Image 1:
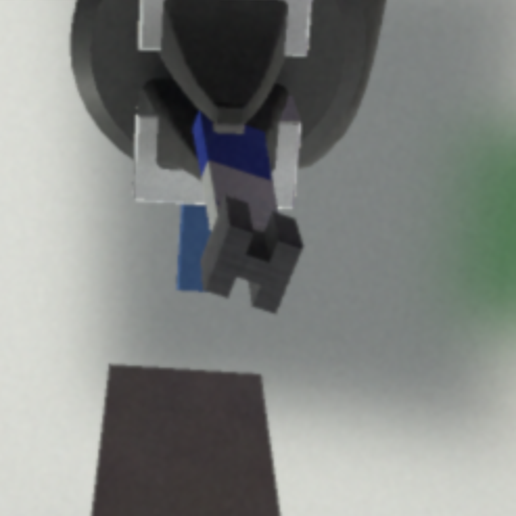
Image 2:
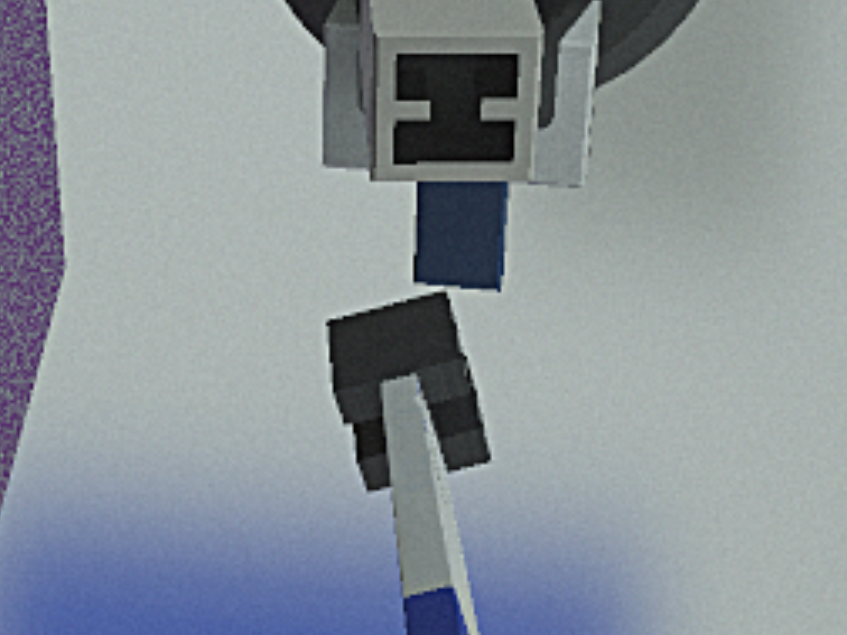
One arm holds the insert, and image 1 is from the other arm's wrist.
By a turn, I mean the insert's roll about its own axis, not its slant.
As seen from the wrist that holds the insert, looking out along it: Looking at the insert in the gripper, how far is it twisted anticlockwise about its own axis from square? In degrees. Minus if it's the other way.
16

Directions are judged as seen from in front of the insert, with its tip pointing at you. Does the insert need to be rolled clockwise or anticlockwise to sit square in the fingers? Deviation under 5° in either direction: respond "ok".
anticlockwise

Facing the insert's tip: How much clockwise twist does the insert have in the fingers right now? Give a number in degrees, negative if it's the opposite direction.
16

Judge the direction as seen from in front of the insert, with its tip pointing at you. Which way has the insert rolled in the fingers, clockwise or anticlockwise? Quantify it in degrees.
16° clockwise

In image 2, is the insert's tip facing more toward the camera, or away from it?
away
